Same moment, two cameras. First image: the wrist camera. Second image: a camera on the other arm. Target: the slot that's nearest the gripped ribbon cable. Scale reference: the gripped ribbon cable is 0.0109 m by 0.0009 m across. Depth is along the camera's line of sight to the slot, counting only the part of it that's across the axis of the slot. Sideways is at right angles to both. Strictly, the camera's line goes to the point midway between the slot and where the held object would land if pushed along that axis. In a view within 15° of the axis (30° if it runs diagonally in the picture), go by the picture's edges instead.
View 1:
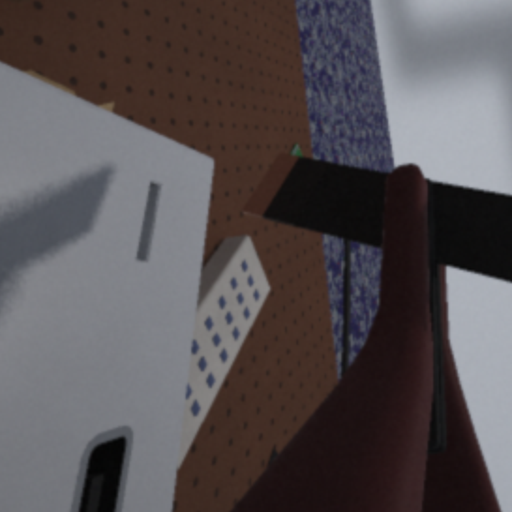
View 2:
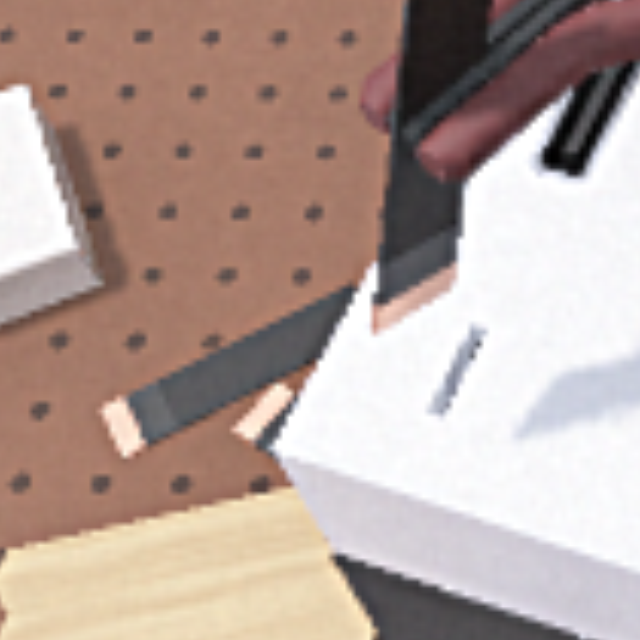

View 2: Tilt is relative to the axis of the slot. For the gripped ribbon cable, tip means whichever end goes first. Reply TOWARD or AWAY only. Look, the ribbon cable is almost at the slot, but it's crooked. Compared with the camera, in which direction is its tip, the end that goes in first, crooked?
TOWARD
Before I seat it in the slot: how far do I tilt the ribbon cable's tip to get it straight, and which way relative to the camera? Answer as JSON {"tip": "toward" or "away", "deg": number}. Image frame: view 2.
{"tip": "away", "deg": 10}
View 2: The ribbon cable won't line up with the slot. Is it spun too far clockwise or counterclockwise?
It's spun 20° too far clockwise.
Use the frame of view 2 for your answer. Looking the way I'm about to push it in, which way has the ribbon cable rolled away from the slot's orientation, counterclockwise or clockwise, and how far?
Clockwise, 20°.
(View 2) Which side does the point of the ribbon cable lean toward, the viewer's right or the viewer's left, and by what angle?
The viewer's left, 19°
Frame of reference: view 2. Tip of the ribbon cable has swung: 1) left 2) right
1
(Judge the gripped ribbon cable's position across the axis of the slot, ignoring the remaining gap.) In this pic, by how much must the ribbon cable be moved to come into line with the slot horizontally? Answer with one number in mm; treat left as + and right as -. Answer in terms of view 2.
-2 mm
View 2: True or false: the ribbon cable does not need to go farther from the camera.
False
